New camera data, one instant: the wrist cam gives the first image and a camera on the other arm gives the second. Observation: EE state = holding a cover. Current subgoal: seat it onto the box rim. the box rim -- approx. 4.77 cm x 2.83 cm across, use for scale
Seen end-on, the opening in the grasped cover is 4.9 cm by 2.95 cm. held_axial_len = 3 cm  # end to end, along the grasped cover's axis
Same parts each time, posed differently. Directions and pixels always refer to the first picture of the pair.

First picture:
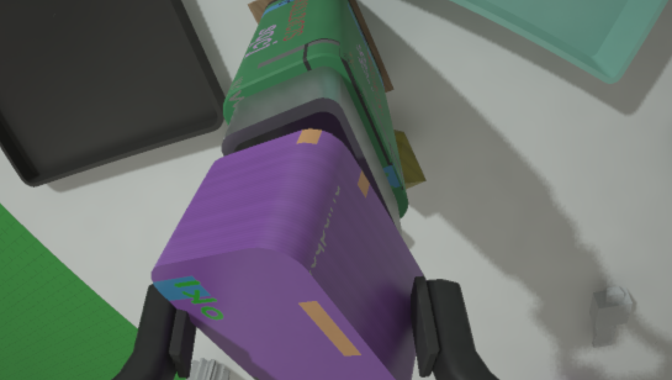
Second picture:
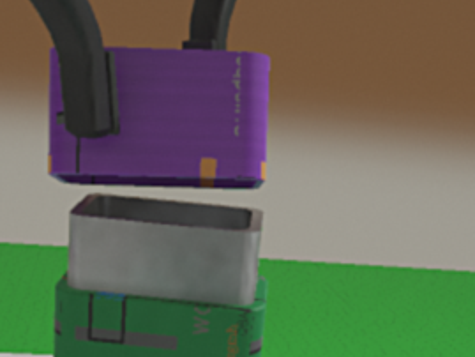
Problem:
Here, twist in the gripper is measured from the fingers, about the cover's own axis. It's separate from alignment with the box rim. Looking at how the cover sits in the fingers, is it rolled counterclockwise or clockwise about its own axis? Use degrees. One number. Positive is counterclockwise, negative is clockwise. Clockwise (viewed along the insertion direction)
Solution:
31
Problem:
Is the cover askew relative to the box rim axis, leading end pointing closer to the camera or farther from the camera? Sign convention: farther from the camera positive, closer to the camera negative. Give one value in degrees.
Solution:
-11
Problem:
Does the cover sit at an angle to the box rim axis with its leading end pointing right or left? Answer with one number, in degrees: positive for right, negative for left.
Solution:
13
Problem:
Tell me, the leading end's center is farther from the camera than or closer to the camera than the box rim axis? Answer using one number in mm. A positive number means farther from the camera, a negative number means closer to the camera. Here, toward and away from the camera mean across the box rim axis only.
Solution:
3.0
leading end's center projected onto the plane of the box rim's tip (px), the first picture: [324, 213]

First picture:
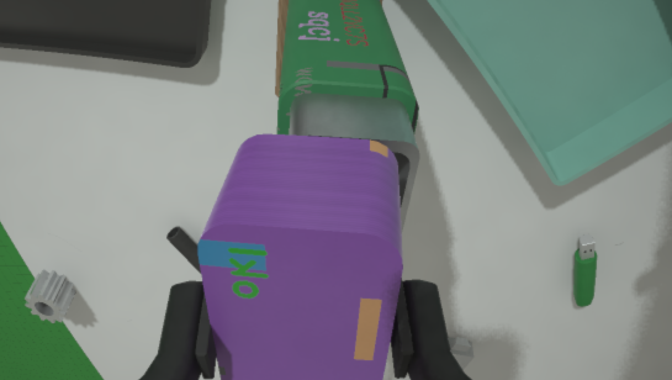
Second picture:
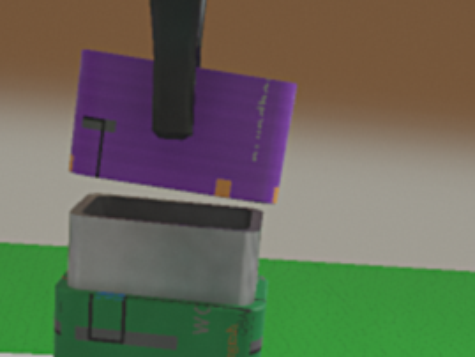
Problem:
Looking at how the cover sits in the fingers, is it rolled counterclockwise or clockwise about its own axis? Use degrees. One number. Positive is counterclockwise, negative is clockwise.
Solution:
0
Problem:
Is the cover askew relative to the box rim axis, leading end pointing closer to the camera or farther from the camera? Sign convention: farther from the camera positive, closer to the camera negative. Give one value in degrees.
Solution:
4
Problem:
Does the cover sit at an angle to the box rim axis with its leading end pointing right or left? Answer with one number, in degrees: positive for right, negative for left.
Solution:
6
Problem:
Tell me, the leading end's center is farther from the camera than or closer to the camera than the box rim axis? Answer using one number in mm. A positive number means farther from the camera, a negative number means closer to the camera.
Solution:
-0.9
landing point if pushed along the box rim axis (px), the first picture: [315, 222]

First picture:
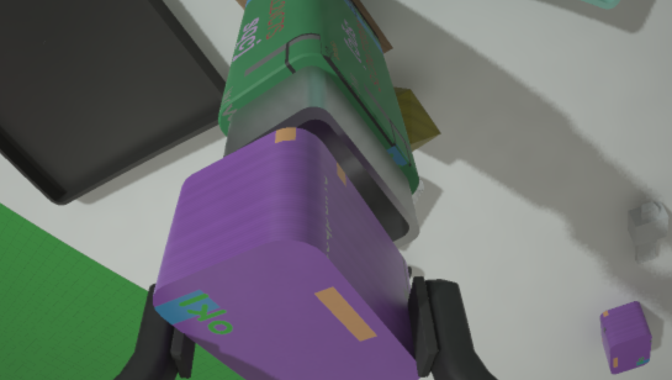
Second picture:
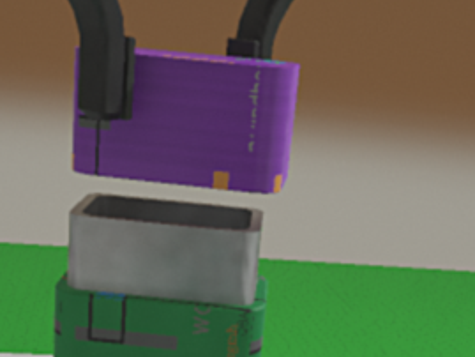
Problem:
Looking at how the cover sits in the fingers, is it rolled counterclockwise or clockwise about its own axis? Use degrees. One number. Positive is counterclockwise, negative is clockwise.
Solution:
31
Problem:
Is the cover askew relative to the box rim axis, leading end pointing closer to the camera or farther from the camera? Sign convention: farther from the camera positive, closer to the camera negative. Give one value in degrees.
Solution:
-1
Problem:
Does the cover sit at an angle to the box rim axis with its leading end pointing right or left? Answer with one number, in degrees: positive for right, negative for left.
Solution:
1
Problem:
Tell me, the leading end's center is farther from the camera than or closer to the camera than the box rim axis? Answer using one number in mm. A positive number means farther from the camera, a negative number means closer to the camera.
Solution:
1.5
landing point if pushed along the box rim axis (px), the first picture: [301, 207]

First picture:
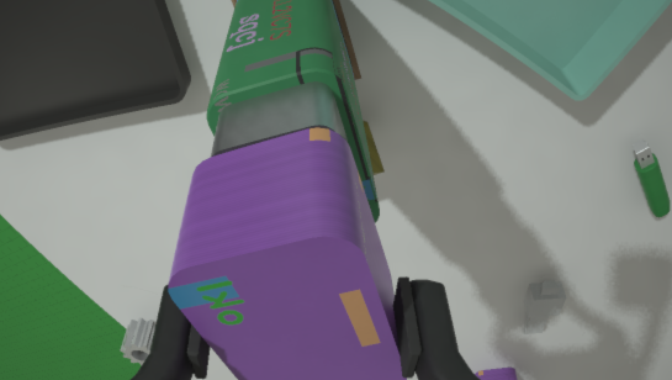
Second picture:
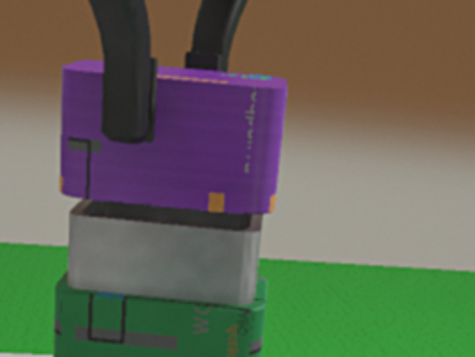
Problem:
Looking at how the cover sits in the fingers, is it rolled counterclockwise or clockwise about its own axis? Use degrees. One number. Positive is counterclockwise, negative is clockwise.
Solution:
18
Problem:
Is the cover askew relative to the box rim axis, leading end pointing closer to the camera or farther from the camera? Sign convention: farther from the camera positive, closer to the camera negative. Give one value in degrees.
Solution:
0
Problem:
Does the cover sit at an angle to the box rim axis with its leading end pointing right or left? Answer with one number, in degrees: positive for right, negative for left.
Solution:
0
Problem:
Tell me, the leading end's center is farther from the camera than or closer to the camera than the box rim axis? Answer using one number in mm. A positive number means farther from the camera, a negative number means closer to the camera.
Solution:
0.1
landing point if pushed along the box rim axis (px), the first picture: [300, 220]
